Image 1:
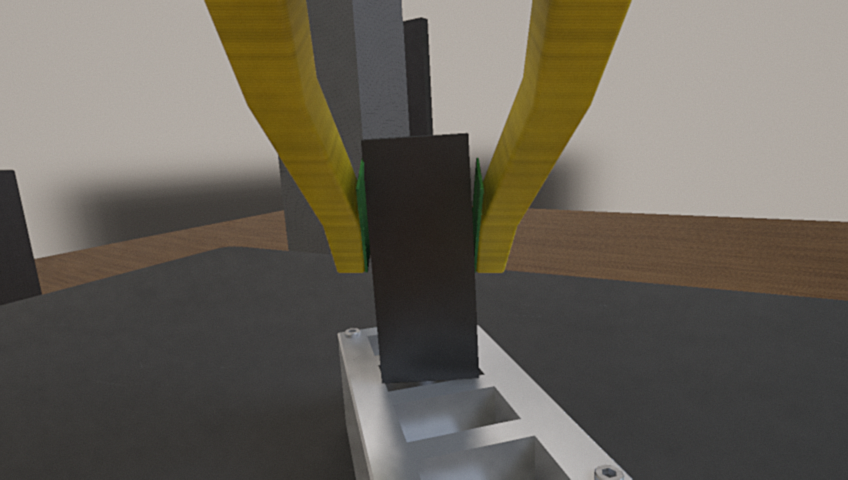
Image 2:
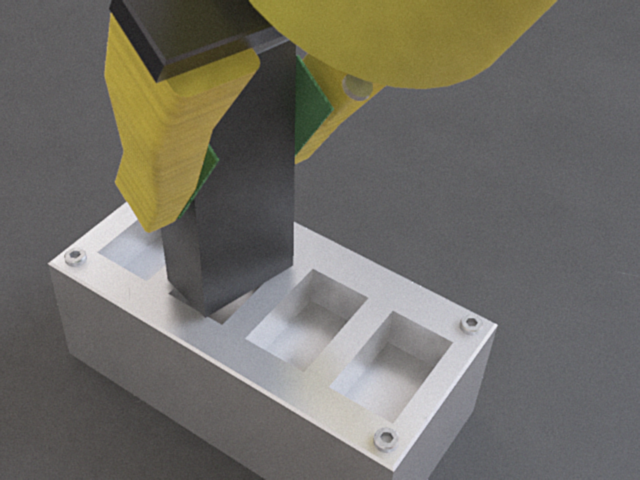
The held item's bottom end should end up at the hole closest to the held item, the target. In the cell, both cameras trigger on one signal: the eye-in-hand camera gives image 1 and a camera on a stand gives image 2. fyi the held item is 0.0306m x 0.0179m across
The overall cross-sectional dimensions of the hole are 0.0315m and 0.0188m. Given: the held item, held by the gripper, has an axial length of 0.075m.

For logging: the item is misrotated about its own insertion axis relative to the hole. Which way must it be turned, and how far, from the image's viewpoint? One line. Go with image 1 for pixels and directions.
counterclockwise 15 degrees
